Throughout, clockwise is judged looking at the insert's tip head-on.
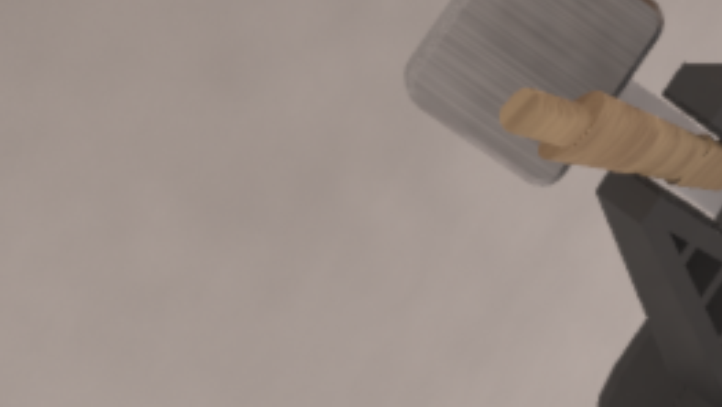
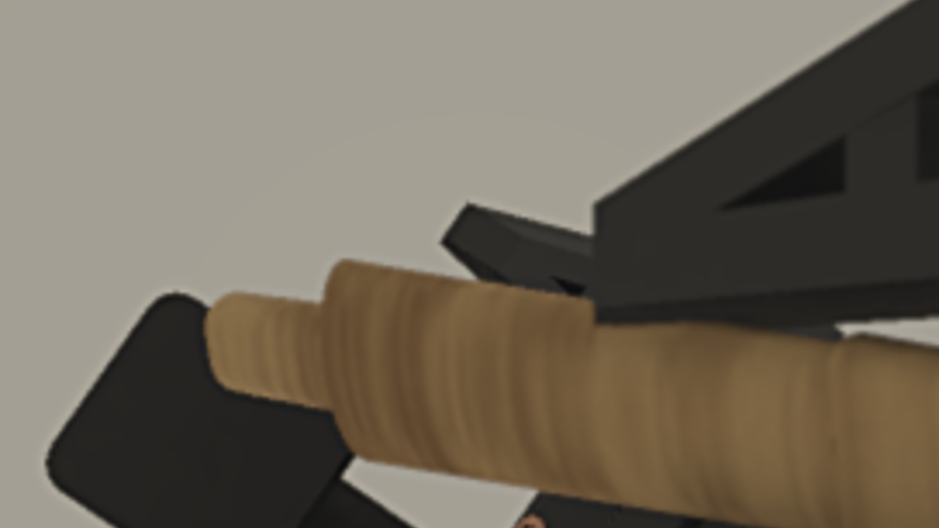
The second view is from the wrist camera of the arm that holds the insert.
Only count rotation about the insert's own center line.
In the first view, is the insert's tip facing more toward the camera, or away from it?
toward
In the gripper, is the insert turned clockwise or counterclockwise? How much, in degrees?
clockwise, 14.1°
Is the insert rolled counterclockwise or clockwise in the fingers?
clockwise
